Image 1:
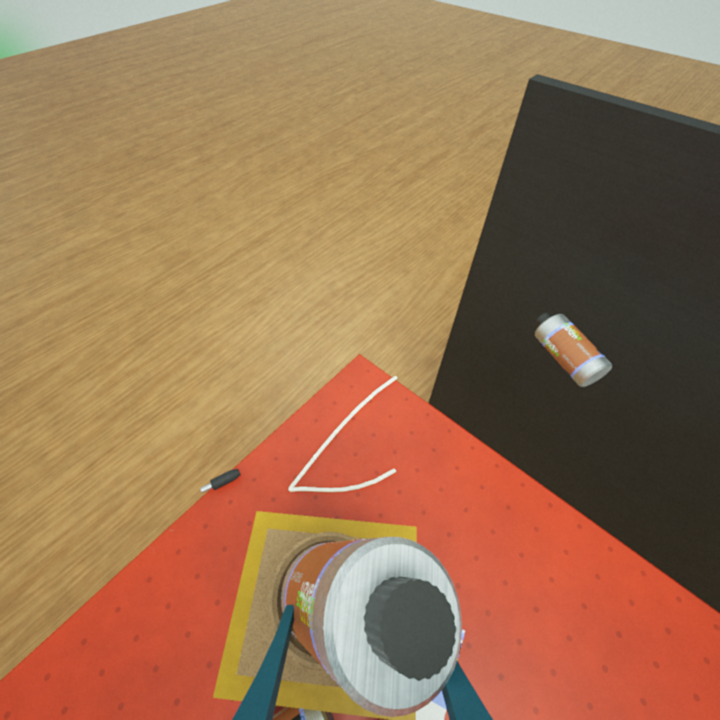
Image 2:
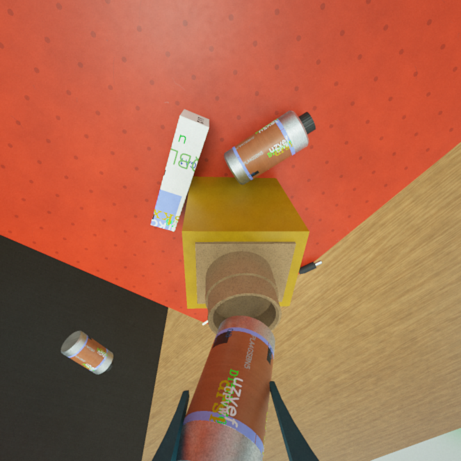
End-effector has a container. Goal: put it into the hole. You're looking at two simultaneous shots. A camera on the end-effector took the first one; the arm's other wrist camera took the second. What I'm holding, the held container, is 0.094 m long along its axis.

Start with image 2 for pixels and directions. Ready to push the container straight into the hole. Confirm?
No. Tilt the container's tail end 17° right and 10° away from the camera, pivoting on its leading end. Then push it straight in.
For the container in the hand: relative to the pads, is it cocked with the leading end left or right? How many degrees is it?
18° right
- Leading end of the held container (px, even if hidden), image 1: x=325, y=592
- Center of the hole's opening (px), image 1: x=326, y=594
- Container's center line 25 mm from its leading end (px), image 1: x=341, y=598
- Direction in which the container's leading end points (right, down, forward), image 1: [-0.31, 0.43, 0.85]
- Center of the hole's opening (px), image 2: x=244, y=319
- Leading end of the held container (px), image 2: x=246, y=335
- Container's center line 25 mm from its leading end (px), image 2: x=238, y=367
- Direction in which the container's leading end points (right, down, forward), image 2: [0.25, -0.42, 0.87]
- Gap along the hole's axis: 13.2 mm
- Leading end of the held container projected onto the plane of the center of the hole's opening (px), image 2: x=244, y=319
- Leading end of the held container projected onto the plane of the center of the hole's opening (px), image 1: x=327, y=594
